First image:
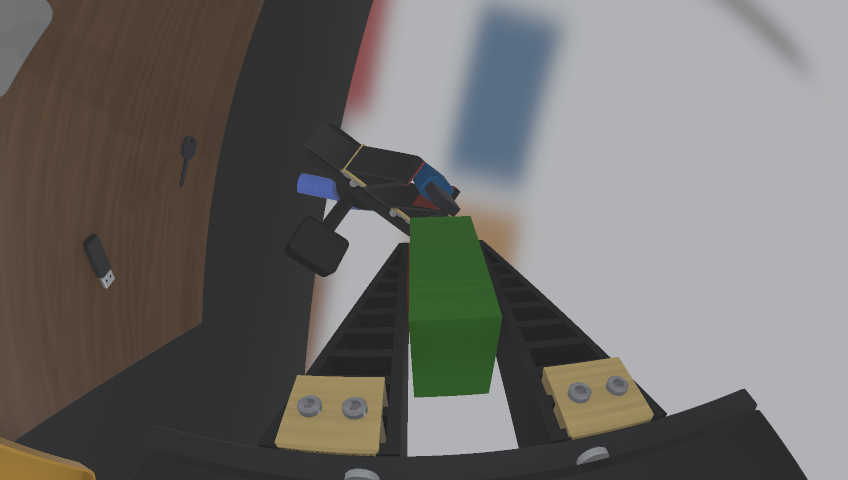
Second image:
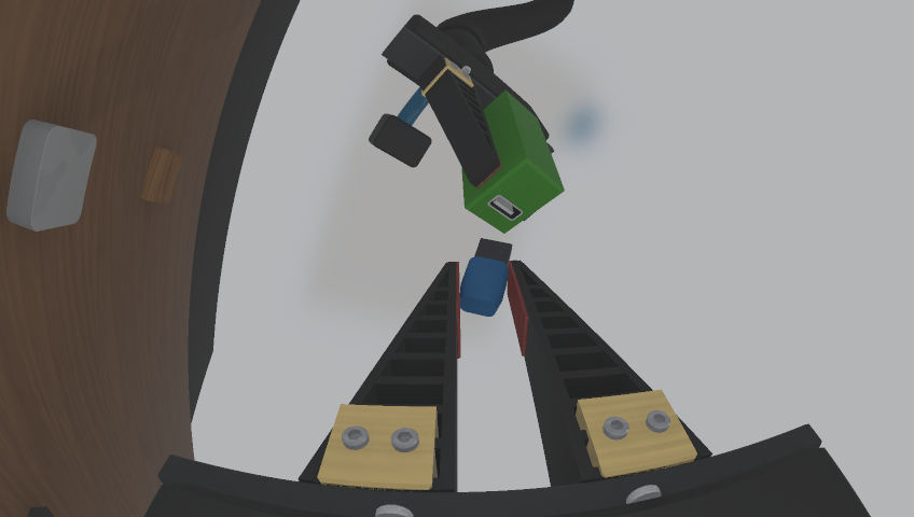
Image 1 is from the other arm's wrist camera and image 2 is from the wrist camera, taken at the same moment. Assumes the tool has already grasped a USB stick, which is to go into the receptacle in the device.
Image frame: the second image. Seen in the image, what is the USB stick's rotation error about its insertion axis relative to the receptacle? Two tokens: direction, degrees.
anticlockwise 42.6

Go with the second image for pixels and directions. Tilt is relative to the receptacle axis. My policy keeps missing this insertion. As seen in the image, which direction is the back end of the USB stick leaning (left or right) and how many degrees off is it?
Left, 16.8 degrees

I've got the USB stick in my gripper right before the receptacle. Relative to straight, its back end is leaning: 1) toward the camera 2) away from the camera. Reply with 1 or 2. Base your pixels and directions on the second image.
1

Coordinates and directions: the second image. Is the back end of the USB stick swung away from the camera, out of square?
No

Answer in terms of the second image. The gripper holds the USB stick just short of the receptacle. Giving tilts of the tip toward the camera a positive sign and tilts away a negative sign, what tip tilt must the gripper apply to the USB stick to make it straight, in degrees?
+6.8°

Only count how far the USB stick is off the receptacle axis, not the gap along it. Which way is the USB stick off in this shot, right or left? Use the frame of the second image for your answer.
It's off to the left.

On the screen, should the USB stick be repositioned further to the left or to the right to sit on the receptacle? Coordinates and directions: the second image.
It should be repositioned further to the right.

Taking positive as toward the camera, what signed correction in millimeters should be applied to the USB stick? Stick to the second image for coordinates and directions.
+8.5 mm

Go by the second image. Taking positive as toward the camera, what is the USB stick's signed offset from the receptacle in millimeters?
-8.5 mm

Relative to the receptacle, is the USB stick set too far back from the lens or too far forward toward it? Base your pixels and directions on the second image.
Too far back from the lens, 8.5 mm.
